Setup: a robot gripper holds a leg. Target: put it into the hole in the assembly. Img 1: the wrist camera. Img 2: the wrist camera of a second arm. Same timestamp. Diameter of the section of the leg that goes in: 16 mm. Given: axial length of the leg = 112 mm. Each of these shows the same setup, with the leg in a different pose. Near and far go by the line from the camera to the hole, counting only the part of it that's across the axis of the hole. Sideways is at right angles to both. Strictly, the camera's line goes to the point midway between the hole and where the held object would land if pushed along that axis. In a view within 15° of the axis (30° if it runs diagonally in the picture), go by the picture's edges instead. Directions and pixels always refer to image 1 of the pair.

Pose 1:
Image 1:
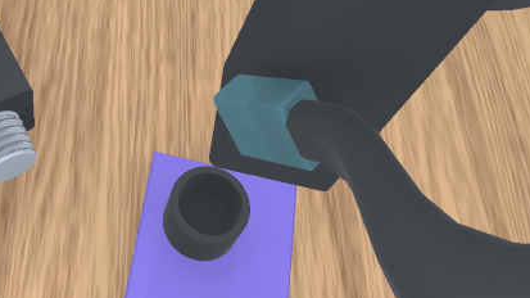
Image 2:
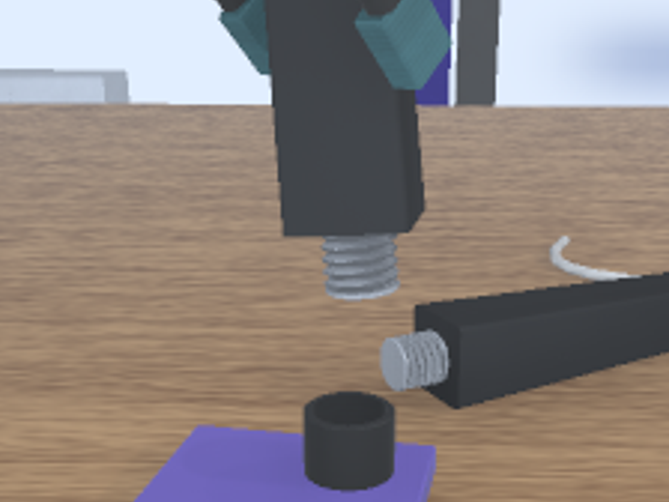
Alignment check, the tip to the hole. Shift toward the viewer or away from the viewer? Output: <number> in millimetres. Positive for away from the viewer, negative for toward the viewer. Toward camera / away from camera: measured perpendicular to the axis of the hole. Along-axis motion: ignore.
-6

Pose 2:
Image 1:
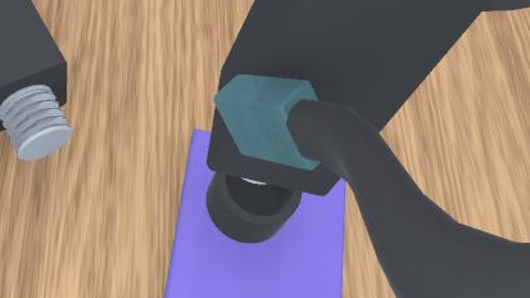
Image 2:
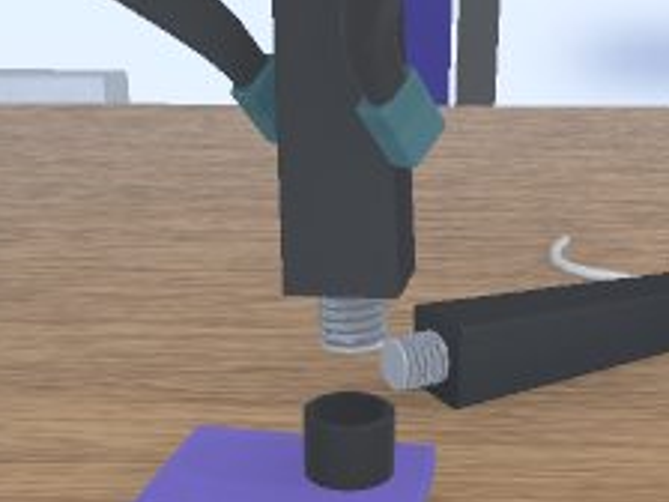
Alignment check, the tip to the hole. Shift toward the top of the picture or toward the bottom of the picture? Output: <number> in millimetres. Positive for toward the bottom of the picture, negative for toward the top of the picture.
1

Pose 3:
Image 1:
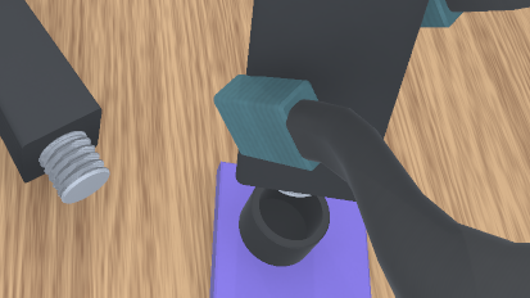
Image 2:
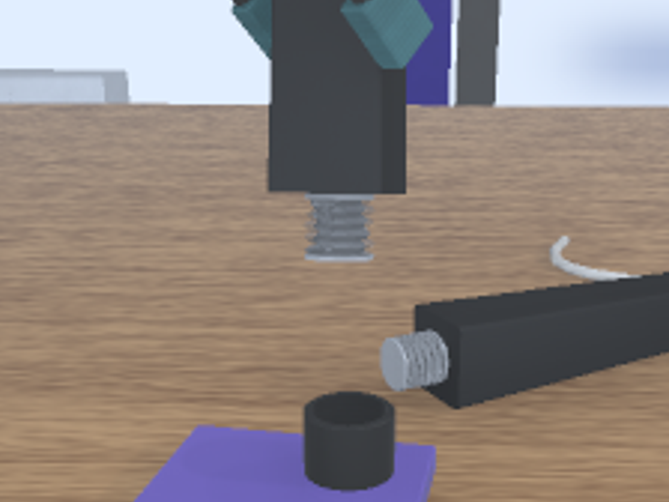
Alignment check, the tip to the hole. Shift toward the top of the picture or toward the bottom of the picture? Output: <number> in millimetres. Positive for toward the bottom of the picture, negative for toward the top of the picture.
-3
